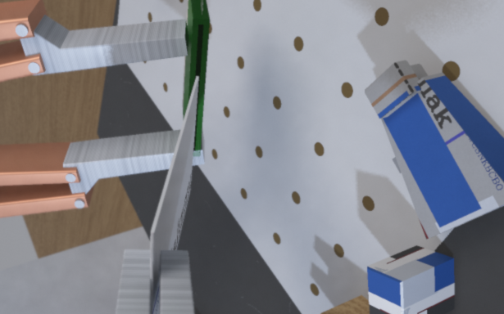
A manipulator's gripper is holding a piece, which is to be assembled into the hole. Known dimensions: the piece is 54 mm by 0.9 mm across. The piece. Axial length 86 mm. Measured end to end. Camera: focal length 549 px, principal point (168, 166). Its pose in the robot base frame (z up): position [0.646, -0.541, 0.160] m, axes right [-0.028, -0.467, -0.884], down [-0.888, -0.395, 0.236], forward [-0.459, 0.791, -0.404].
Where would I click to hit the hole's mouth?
(196, 93)
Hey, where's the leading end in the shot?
(193, 136)
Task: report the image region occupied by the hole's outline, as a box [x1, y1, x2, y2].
[190, 25, 203, 151]
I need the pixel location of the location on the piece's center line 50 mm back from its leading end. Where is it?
(172, 218)
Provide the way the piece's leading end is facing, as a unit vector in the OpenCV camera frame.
[0.17, -0.58, 0.80]
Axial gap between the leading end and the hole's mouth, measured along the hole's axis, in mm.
2.5 mm
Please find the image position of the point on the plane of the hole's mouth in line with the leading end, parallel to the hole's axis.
(193, 133)
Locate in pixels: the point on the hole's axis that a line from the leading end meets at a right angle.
(197, 96)
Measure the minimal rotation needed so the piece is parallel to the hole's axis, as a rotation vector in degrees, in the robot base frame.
[10, -1, 1]
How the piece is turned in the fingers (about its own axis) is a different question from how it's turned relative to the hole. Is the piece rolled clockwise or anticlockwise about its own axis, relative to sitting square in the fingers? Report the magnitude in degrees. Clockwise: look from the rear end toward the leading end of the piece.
0°
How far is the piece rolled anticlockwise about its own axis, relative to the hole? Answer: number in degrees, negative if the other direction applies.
0
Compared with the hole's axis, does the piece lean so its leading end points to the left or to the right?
Right
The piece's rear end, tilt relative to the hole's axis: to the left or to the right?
Left
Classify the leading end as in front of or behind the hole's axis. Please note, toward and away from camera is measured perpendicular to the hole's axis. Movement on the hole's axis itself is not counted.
Behind
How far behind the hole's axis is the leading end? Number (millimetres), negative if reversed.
+18.1
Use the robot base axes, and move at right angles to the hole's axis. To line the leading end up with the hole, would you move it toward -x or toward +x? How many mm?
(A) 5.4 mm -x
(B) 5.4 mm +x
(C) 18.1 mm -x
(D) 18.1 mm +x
D
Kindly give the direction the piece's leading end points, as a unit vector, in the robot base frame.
[0.15, 0.78, -0.61]
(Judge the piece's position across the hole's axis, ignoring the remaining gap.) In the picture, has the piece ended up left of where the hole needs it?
Yes
